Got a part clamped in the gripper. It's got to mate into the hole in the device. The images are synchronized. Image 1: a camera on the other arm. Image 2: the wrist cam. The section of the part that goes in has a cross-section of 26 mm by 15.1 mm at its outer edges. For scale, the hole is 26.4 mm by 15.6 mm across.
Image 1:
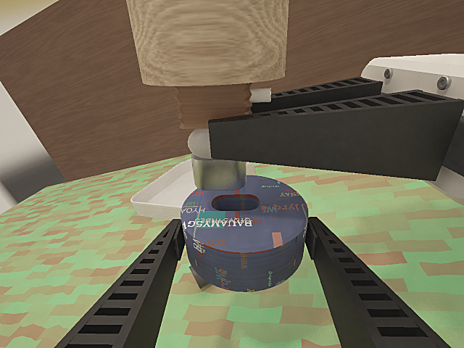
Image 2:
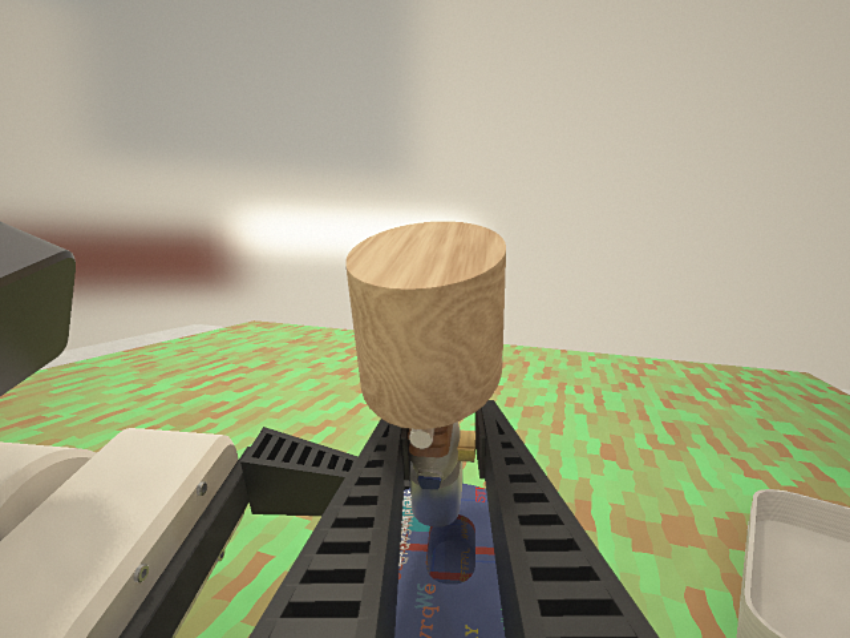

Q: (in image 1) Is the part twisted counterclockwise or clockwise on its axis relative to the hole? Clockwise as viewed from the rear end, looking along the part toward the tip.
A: Clockwise

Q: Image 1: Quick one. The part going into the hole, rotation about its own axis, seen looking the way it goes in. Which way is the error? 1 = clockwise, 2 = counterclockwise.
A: 1

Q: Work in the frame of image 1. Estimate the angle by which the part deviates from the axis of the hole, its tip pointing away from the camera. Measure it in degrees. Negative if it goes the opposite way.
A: -1

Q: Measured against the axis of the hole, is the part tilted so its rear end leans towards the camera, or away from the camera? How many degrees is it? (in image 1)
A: 1° away

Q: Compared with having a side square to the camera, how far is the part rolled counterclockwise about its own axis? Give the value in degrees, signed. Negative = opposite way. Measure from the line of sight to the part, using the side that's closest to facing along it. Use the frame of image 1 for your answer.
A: -9

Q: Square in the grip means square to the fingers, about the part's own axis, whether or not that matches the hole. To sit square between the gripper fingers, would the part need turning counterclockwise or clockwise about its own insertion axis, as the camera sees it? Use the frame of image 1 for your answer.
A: Counterclockwise

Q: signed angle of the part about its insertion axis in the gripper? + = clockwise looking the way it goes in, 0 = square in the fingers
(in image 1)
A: +8°

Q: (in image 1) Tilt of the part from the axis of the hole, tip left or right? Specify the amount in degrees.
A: 0°

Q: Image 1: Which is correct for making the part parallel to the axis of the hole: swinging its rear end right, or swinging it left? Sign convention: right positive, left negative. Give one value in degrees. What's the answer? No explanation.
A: 0

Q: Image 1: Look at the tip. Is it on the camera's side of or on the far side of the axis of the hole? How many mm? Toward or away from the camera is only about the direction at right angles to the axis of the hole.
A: 4 mm to the camera's side

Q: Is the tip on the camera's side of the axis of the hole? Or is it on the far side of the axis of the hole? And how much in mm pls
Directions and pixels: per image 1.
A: 4 mm to the camera's side
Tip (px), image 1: (220, 183)
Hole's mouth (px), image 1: (235, 202)
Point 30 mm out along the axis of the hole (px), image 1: (233, 151)
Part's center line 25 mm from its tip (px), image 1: (217, 135)
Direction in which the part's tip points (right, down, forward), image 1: [0.05, 0.88, 0.48]
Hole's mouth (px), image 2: (451, 546)
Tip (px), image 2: (438, 495)
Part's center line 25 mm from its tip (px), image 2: (435, 434)
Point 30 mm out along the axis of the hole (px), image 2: (448, 475)
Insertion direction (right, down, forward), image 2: [0.06, 0.90, 0.43]
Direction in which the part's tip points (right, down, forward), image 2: [0.05, 0.90, 0.43]
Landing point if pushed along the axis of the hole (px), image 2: (440, 527)
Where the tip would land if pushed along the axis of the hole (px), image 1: (222, 206)
